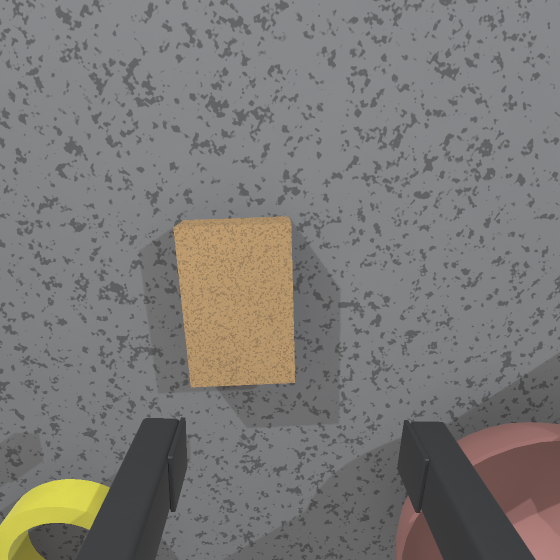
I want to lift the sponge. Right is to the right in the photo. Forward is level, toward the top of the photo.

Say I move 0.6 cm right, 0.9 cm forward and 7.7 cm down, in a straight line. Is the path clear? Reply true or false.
true

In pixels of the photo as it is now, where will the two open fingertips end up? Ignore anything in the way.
(223, 332) and (367, 335)

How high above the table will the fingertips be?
3.8 cm

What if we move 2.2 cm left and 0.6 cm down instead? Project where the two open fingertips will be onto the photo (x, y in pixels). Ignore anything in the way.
(132, 432) and (339, 434)

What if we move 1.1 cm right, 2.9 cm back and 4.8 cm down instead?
(231, 425) and (386, 427)
